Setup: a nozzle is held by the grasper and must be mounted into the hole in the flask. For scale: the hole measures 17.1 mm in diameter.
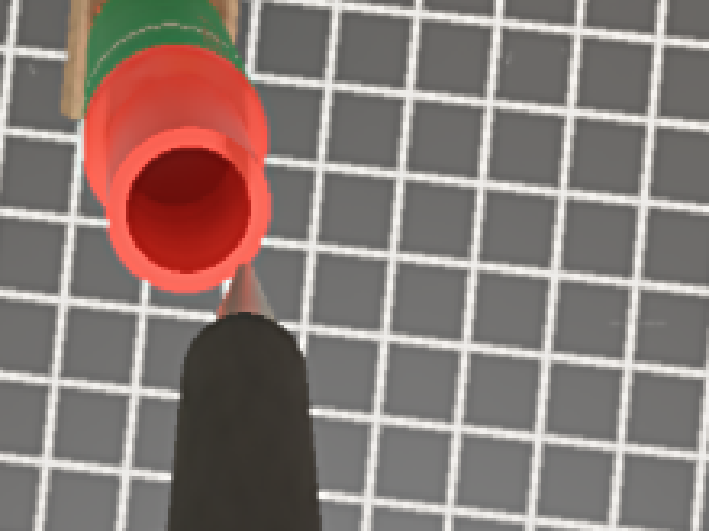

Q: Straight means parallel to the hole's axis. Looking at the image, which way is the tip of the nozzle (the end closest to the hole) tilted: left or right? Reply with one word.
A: right

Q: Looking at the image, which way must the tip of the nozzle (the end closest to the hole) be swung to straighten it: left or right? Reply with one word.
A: left

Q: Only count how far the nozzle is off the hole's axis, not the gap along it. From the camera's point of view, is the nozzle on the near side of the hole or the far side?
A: The far side.

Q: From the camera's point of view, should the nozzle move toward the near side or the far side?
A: Toward the near side.

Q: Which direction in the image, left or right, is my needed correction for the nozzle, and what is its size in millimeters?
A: Left, 5.3 mm
